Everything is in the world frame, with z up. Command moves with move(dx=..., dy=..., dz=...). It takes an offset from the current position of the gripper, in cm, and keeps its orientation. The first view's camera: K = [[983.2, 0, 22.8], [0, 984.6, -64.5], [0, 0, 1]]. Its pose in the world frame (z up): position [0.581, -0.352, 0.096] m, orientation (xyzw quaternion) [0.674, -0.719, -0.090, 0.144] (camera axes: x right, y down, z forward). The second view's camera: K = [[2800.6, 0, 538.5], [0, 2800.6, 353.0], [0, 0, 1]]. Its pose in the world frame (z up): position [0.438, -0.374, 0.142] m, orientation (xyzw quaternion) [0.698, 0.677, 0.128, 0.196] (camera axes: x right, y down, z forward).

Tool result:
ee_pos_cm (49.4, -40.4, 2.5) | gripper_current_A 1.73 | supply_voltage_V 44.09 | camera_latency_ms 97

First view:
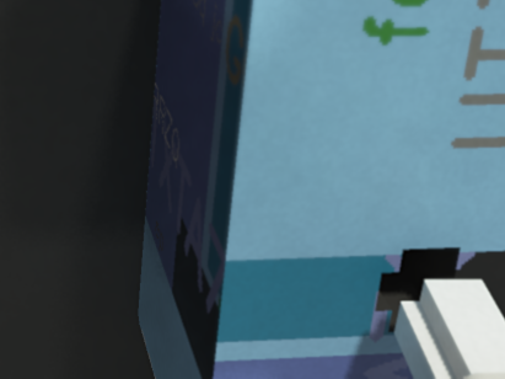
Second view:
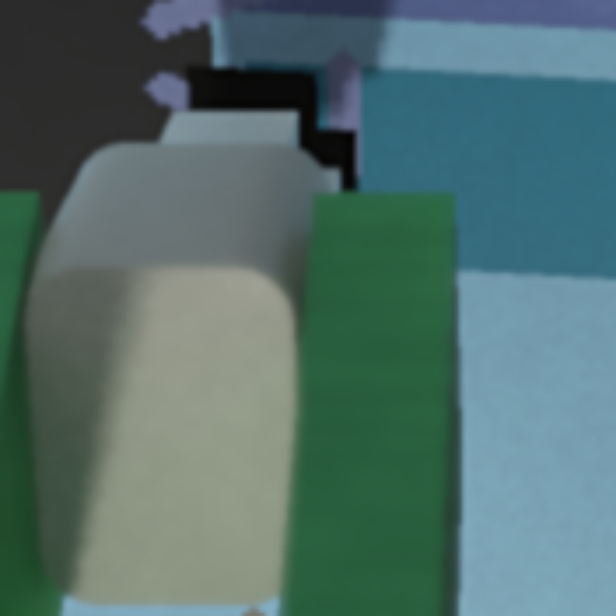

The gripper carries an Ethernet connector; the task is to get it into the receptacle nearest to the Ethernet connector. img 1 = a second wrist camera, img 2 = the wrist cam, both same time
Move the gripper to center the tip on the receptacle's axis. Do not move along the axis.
move(dx=0.0, dy=0.0, dz=0.0)
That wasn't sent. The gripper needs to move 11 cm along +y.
move(dx=0.0, dy=11.0, dz=0.0)
